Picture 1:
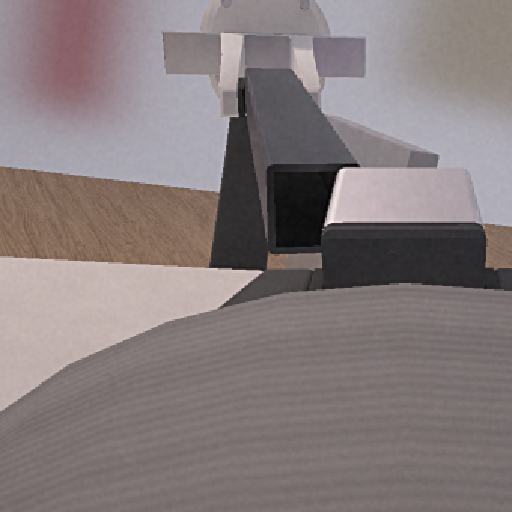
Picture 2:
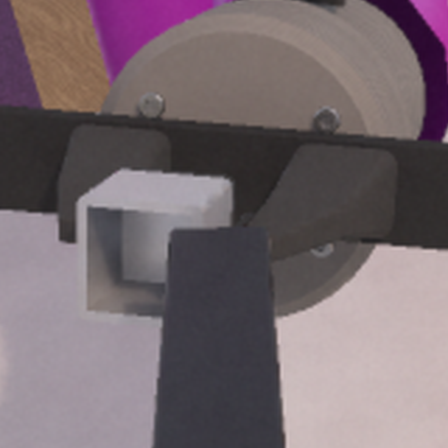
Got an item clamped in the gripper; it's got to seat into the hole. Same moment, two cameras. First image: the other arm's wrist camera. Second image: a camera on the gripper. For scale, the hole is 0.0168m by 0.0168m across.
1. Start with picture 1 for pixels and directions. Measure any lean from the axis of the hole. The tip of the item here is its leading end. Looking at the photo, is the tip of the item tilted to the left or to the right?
To the right.
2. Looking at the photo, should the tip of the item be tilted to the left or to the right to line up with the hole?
To the left.
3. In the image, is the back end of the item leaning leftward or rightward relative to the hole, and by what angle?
Leftward, 12.2°
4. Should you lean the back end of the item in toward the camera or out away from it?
toward
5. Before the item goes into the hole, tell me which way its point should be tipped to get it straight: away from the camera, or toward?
Away
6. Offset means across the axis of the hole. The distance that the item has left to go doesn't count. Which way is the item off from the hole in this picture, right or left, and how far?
Left, 14.3 mm
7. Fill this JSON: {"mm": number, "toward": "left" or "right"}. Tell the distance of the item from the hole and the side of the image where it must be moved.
{"mm": 14.3, "toward": "right"}
